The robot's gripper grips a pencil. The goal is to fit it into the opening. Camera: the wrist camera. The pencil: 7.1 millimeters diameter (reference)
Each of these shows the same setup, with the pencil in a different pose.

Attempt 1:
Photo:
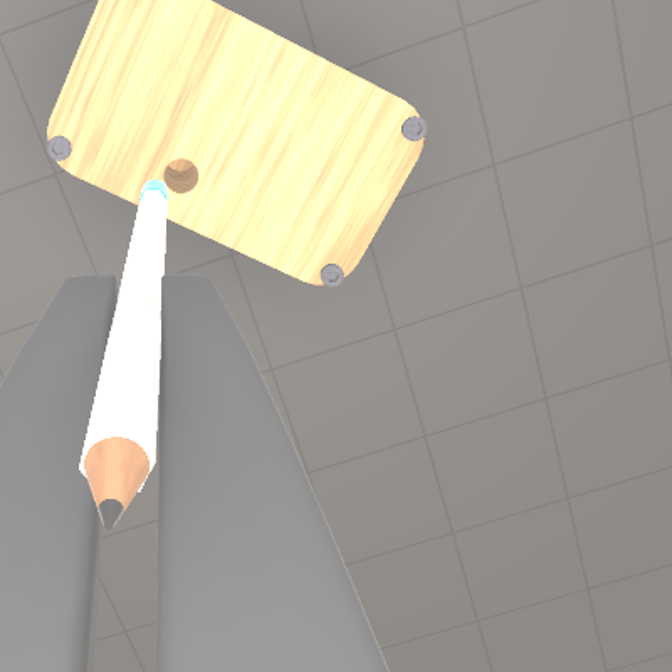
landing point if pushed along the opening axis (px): (155, 185)

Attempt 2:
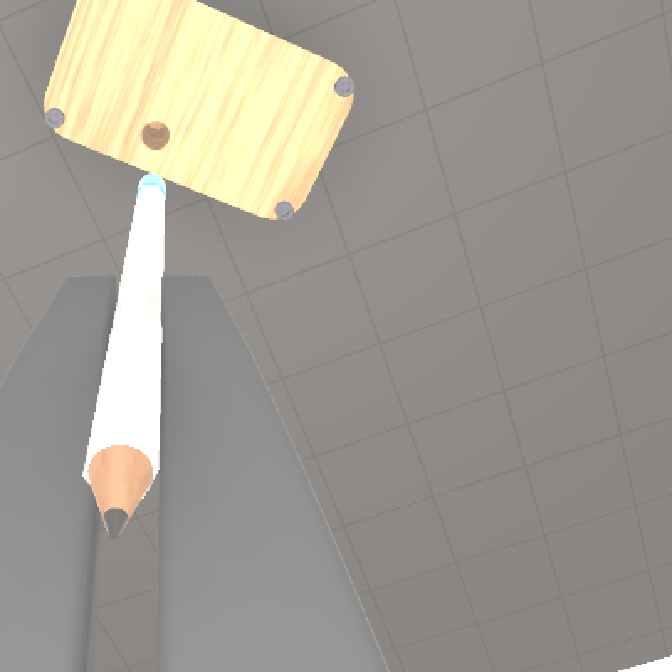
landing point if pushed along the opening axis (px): (156, 142)

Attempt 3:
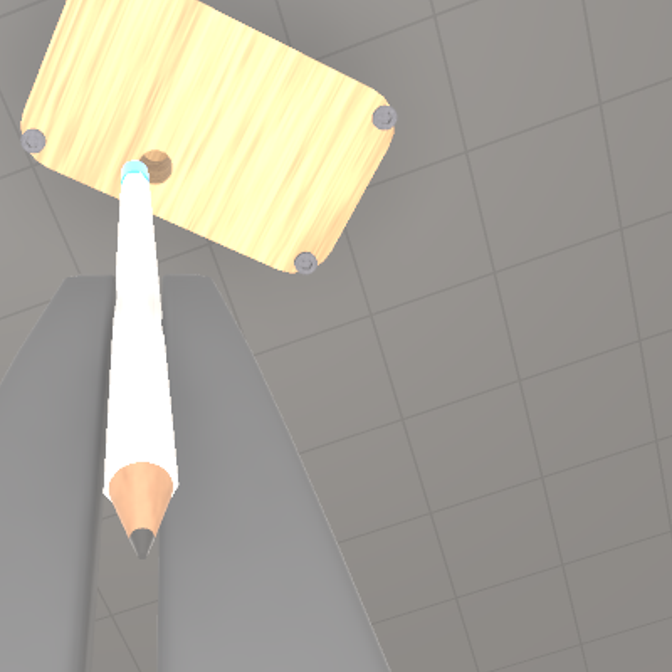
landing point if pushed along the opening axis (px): (136, 164)

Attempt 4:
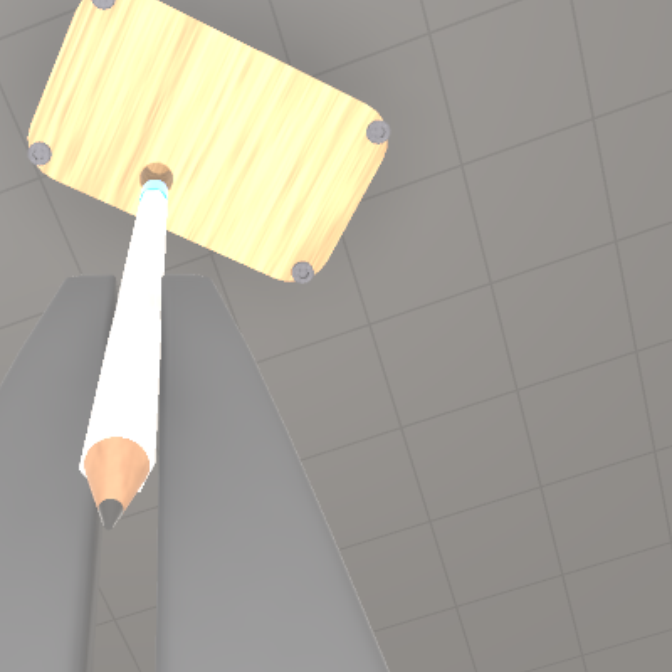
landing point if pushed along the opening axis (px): (156, 179)

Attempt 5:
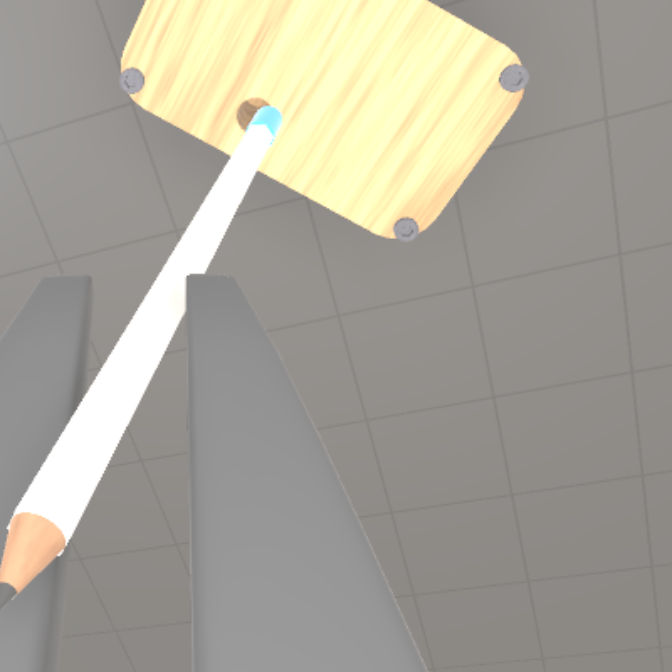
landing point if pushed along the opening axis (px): (270, 109)

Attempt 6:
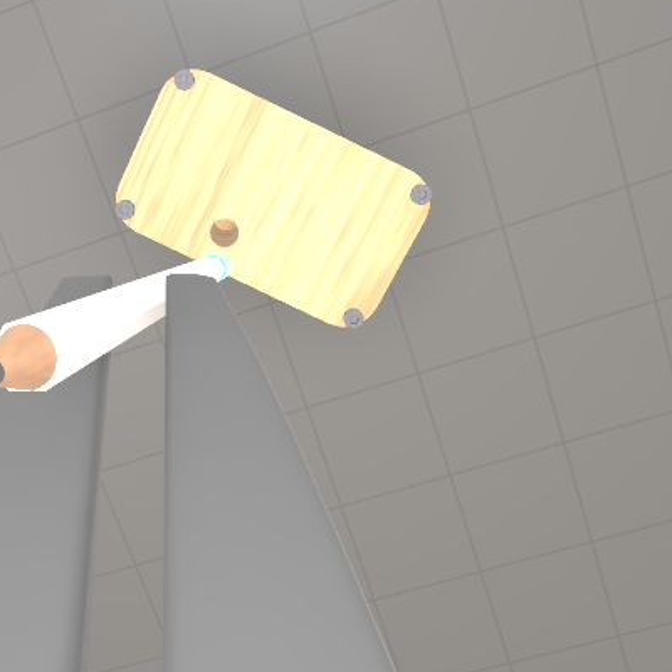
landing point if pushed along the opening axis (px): (222, 237)

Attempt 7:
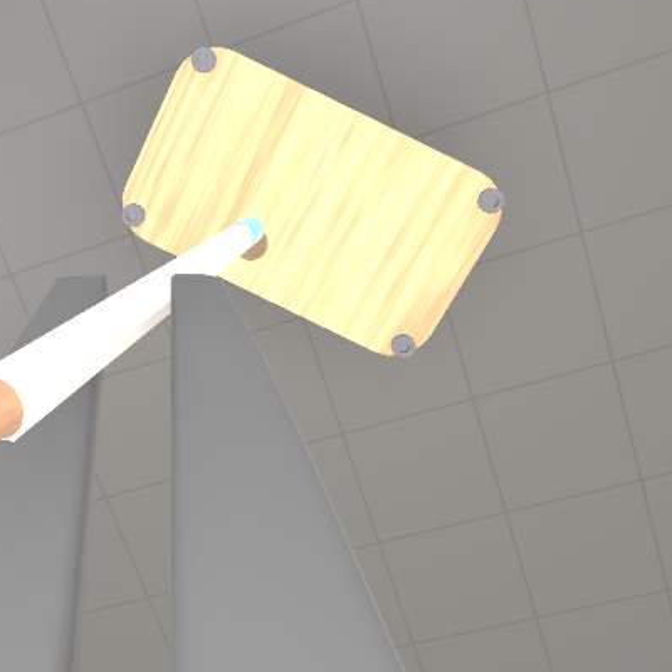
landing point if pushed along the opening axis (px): (251, 222)
